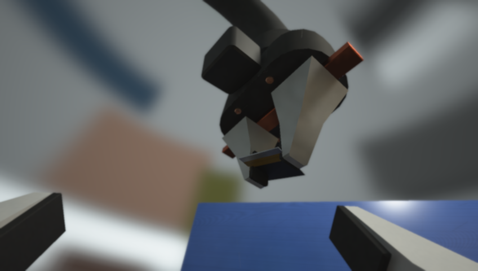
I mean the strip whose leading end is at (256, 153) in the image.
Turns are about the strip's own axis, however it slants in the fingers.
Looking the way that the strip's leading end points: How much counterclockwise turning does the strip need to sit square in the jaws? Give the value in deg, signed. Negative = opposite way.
-10

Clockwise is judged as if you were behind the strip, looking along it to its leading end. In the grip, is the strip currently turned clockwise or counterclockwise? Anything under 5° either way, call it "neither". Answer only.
Counterclockwise

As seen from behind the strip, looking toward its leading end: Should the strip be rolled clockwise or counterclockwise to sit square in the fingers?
Clockwise
